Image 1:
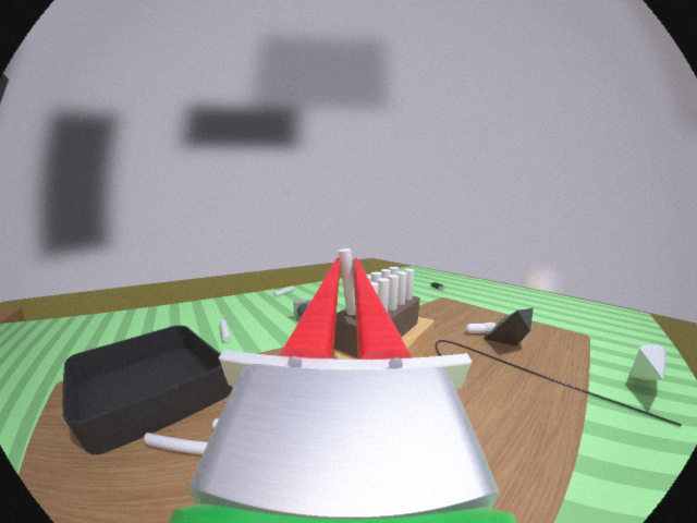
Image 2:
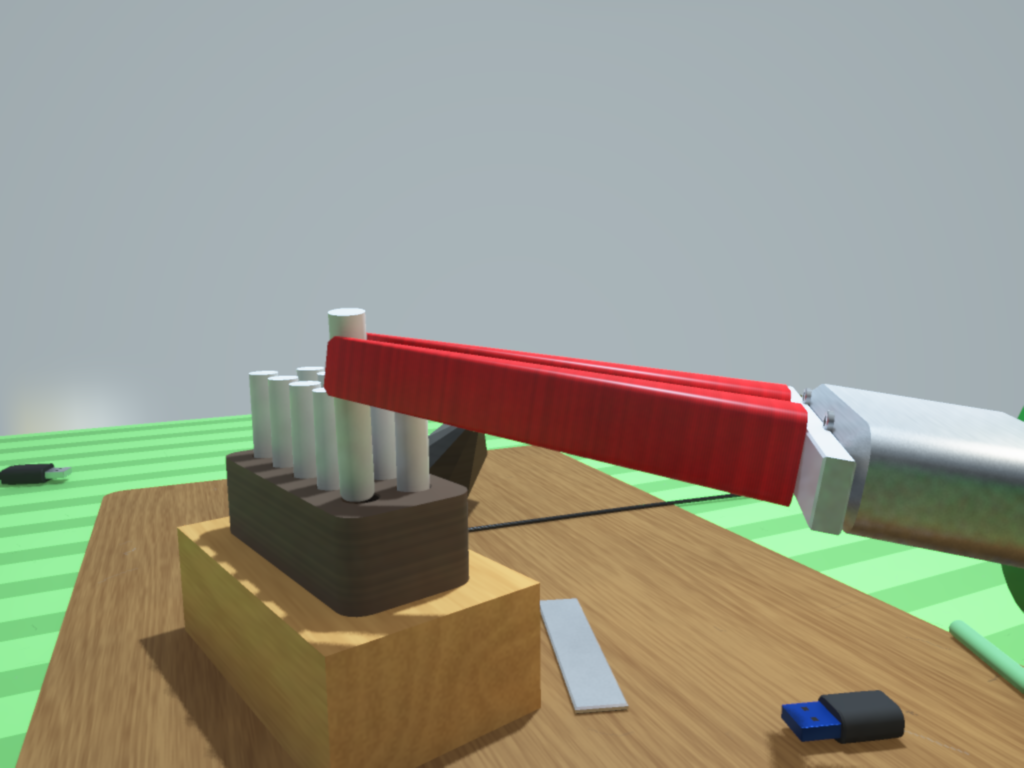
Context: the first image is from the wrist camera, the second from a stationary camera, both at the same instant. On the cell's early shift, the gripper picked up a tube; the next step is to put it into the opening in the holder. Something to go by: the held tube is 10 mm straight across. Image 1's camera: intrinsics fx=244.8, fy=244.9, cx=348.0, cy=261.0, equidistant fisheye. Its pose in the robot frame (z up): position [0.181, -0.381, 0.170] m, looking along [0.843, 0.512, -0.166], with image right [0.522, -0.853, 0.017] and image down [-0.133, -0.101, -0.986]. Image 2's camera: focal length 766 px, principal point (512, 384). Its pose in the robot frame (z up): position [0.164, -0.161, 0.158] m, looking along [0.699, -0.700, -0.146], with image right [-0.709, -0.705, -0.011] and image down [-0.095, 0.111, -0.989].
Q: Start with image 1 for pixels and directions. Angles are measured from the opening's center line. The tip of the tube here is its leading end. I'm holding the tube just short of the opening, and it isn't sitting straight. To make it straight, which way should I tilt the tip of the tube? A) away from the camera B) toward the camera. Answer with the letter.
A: B
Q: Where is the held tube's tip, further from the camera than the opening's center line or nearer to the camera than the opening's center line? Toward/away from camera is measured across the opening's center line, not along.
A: Further
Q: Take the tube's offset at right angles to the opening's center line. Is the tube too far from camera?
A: Yes
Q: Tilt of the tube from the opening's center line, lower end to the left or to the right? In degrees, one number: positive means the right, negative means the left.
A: 8
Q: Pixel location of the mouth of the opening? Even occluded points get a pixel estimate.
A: (352, 314)
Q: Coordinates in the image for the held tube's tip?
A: (352, 313)
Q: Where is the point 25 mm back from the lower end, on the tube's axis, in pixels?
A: (349, 285)
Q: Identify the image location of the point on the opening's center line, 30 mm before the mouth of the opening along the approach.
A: (353, 280)
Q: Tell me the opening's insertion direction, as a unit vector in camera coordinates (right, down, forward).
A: [-0.02, 0.99, 0.17]
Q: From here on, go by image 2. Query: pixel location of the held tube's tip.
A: (357, 495)
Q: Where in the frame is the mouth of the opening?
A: (360, 497)
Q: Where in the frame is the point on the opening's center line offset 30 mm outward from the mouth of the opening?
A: (356, 397)
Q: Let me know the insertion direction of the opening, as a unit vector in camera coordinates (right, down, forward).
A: [0.01, 0.99, 0.15]
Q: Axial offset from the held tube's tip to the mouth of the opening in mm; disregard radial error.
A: 1 mm
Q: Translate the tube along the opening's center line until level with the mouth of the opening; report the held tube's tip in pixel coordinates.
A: (357, 497)
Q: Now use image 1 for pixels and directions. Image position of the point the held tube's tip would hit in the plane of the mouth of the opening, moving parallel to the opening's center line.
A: (352, 314)
